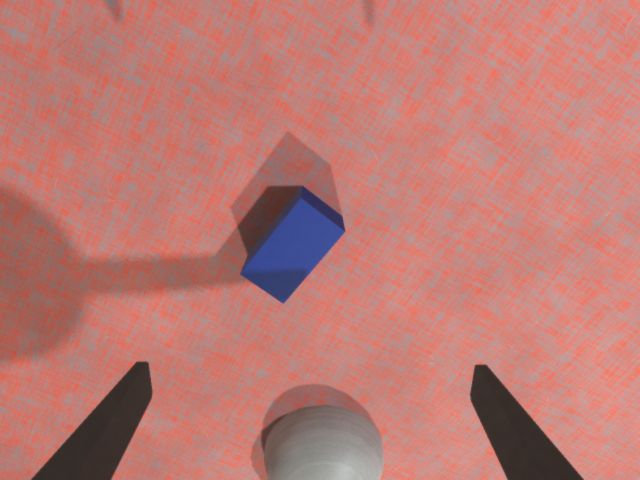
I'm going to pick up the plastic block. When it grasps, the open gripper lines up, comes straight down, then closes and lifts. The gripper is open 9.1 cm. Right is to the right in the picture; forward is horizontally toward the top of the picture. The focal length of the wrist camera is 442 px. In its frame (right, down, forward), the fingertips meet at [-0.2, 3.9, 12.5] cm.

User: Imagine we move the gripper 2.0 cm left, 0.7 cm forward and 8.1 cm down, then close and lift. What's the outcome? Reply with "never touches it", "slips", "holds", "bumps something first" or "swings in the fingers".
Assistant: holds

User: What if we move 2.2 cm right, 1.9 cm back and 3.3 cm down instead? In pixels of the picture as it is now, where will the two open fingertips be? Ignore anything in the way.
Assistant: [249, 363] and [496, 365]

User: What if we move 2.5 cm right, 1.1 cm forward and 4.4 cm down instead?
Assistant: [257, 277] and [503, 279]

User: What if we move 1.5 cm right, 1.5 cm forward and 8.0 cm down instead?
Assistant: [244, 234] and [450, 237]

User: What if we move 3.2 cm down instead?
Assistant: [183, 319] and [442, 321]
